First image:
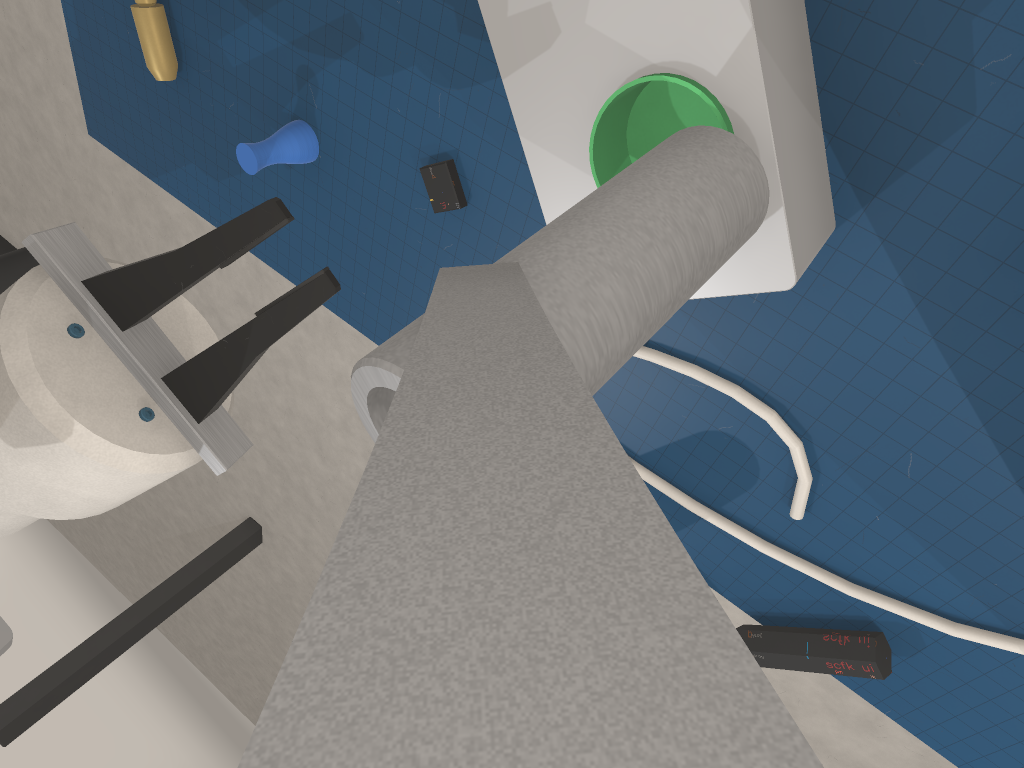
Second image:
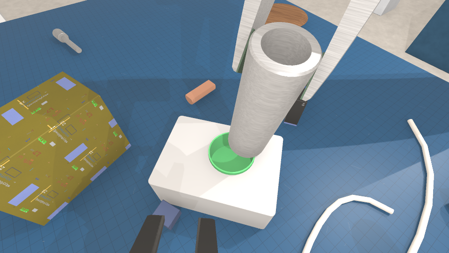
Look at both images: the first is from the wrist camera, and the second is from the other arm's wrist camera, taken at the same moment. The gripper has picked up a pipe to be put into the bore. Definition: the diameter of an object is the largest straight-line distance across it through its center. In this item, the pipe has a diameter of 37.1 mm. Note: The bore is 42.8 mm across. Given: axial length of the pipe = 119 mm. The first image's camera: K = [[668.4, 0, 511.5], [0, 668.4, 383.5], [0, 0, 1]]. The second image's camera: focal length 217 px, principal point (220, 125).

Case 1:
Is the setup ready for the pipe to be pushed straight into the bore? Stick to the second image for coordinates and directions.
Not yet. Swing the pipe's back end 5° to the left and 9° away from the viewer, pivoting on its tip. Move the pipe 13 mm to the left and 13 mm toward the viewer. Then push it straight in.
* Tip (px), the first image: (706, 190)
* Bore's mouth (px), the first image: (656, 157)
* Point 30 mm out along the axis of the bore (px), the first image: (609, 186)
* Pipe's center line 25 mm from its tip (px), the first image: (661, 228)
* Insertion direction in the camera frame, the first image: [0.56, -0.48, 0.67]
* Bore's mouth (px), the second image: (231, 151)
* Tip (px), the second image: (246, 139)
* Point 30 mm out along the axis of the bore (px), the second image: (233, 133)
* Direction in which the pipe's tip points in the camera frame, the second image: [-0.06, 0.45, 0.89]
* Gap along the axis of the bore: 3 mm
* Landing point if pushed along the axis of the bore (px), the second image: (246, 141)
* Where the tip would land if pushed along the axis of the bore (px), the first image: (710, 187)
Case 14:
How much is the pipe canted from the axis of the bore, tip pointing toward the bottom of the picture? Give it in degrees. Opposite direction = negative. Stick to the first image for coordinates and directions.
-8
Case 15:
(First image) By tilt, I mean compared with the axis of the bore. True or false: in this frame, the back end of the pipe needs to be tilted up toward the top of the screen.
True
